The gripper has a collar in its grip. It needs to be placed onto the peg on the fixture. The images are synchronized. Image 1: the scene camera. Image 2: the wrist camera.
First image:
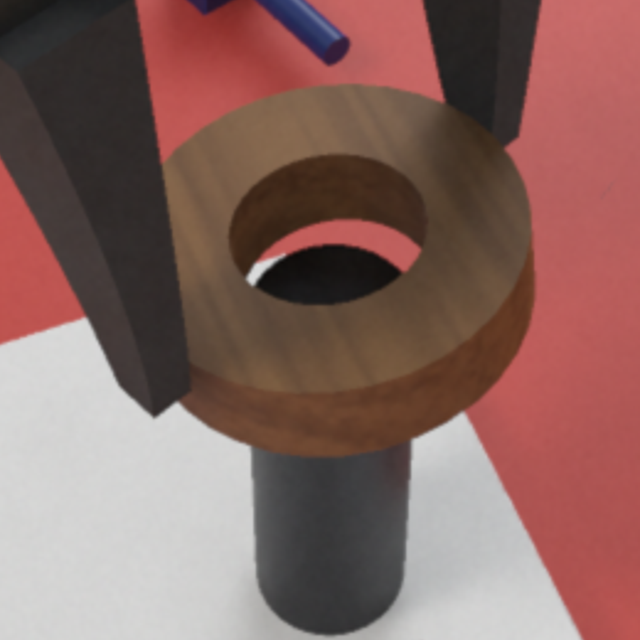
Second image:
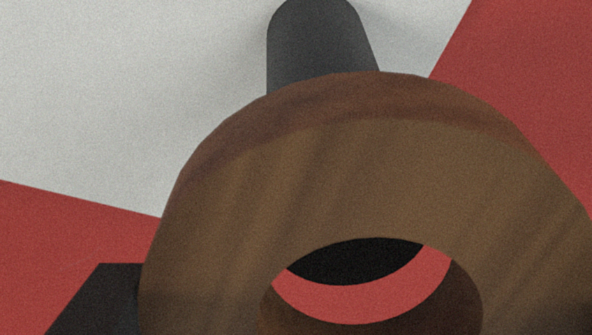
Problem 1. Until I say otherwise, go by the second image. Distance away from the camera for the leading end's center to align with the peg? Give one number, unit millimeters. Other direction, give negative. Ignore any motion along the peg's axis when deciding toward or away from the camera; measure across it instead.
-0.6
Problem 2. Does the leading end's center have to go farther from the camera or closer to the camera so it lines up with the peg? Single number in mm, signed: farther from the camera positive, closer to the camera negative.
-0.6
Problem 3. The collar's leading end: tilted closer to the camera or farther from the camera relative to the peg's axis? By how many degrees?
Farther, 7°
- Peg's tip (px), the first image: (332, 313)
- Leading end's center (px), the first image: (338, 293)
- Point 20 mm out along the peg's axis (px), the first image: (333, 215)
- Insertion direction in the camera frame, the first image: [-0.04, 0.70, 0.71]
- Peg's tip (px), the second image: (348, 229)
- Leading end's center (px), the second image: (357, 255)
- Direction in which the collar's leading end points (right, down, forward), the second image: [0.00, -0.49, 0.87]
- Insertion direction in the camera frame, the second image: [-0.04, -0.59, 0.81]
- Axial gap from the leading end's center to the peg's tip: 4.3 mm
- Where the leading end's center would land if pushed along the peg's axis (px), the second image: (353, 232)
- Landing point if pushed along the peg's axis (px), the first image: (338, 313)
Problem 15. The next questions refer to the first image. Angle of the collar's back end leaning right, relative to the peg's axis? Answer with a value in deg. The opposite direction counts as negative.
-6
